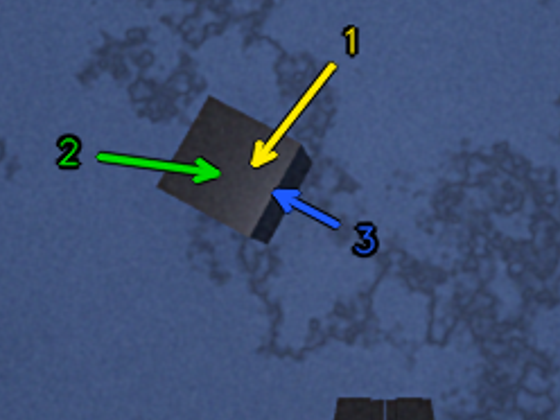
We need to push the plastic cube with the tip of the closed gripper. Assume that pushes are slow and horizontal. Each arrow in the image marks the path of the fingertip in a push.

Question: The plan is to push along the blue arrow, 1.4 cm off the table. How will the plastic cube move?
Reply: It slides along with almost no turn.
